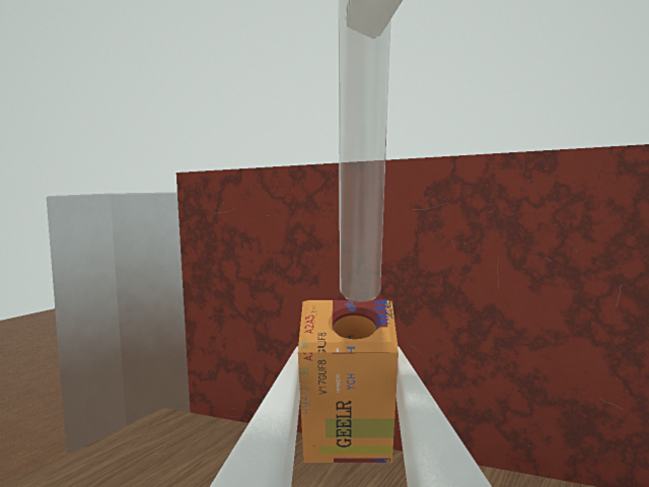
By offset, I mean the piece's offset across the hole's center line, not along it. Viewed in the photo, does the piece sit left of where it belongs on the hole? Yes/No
No
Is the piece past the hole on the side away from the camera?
Yes
